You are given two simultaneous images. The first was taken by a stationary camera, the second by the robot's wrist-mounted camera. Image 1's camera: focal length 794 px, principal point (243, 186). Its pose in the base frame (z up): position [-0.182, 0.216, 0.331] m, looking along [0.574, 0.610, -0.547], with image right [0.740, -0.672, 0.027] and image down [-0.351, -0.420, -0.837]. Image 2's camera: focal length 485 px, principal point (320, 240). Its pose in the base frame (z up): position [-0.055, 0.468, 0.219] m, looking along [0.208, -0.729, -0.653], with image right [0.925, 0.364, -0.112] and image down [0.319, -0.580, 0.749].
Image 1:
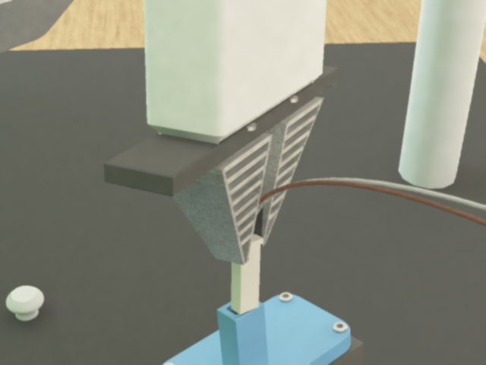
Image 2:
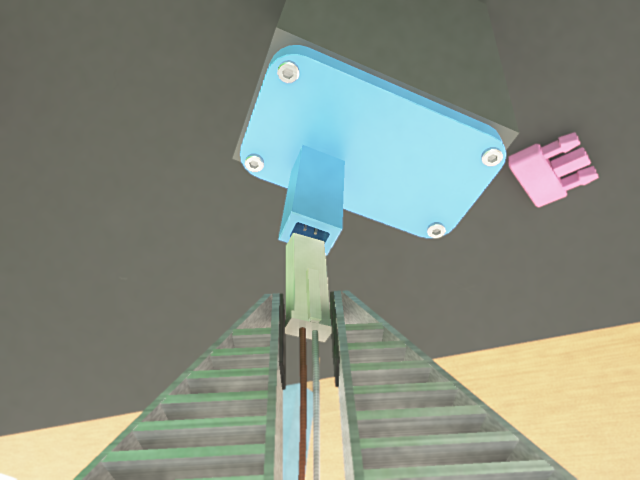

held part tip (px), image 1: (244, 307)
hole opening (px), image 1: (240, 306)
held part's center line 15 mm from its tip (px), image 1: (245, 271)
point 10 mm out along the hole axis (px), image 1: (238, 283)
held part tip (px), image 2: (305, 243)
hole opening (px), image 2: (309, 235)
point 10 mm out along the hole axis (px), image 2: (306, 261)
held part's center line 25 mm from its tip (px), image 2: (308, 320)
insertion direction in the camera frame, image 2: [0.06, -0.66, 0.75]
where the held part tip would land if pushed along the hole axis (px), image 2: (305, 241)
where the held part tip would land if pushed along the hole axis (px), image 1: (244, 309)
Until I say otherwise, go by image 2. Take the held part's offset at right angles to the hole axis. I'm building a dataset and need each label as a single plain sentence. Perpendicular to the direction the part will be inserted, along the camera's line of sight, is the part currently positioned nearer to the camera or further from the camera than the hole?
It is positioned further from the camera.
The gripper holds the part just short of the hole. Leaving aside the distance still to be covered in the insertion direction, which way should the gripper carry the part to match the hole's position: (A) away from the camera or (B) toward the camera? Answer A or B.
B
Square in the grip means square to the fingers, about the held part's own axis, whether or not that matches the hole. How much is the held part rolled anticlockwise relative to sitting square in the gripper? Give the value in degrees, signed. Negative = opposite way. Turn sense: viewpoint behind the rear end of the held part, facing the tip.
-24
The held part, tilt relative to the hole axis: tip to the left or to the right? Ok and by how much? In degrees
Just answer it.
left, 7°
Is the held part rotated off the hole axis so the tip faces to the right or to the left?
left
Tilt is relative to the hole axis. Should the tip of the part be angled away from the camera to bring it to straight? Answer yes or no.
yes
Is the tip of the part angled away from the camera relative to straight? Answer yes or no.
no
